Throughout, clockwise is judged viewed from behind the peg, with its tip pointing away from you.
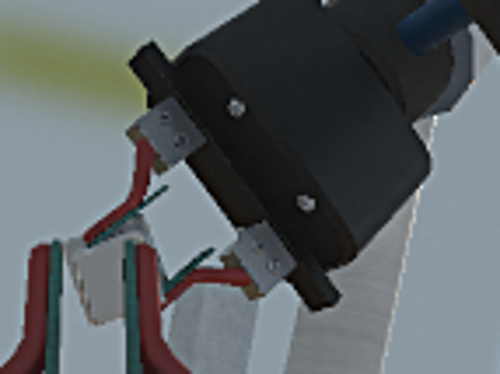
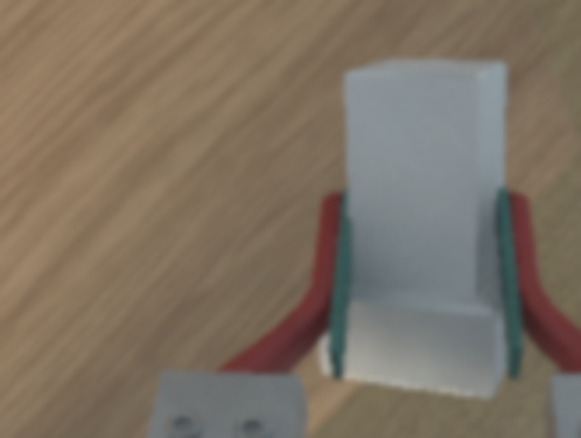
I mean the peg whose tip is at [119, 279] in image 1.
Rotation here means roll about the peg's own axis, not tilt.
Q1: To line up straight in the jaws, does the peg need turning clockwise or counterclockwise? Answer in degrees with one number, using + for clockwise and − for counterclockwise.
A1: 16
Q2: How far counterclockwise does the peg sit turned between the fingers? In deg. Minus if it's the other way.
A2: 16
